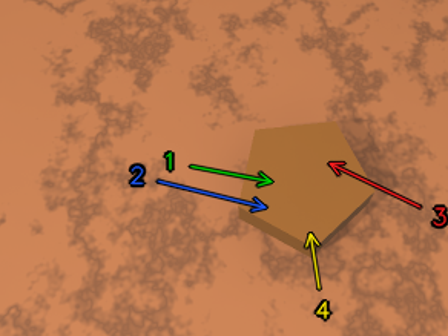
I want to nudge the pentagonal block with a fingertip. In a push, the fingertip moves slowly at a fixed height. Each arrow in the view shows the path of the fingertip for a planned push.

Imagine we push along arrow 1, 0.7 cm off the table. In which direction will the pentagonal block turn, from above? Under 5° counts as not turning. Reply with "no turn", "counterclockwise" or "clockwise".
no turn

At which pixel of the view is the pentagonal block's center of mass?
(302, 184)

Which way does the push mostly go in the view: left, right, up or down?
right

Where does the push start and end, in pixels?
From (190, 166) to (271, 181)
